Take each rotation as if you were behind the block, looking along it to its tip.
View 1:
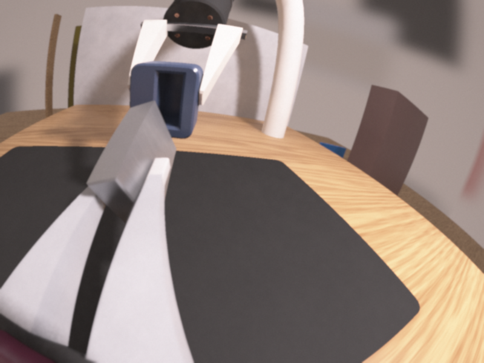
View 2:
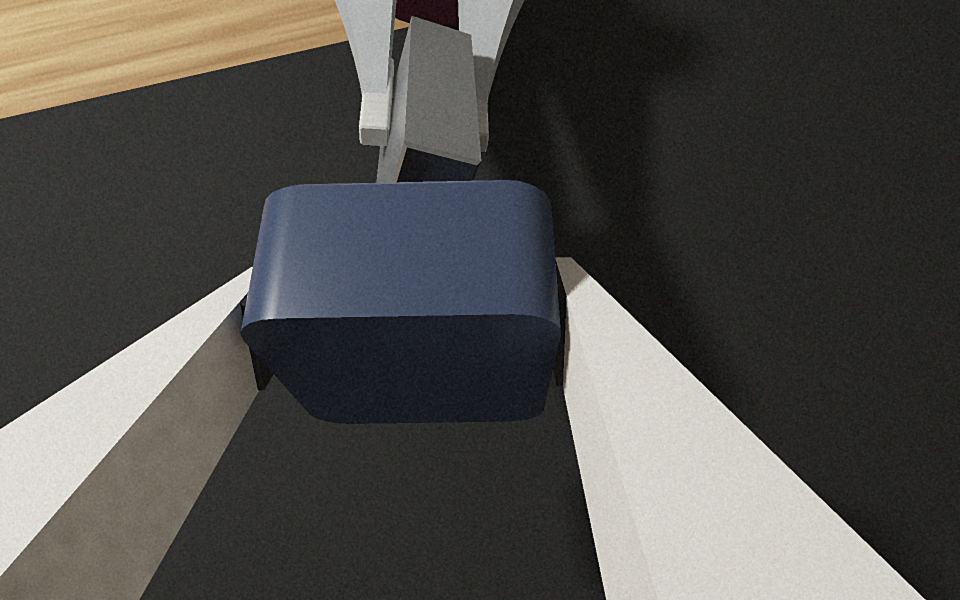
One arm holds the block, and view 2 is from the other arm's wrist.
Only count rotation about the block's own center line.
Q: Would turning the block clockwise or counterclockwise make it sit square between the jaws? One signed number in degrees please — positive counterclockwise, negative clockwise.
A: -13.2

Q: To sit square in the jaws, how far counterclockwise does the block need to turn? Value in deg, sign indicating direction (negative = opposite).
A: -13.2
